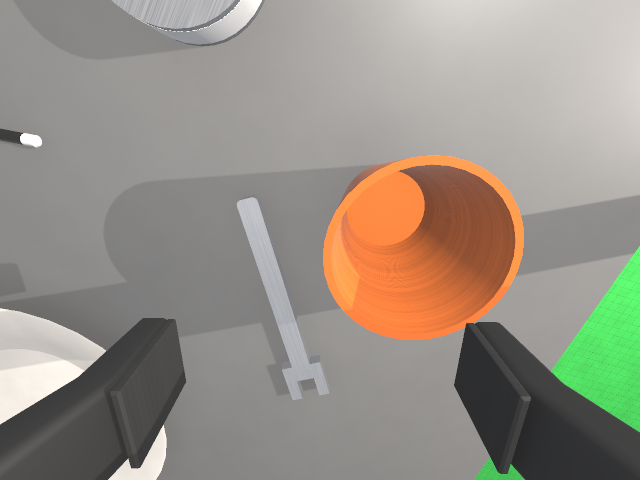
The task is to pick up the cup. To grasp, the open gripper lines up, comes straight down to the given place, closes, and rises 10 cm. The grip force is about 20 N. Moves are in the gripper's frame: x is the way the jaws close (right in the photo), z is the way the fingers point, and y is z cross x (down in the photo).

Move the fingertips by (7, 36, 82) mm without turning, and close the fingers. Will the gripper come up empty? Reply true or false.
true
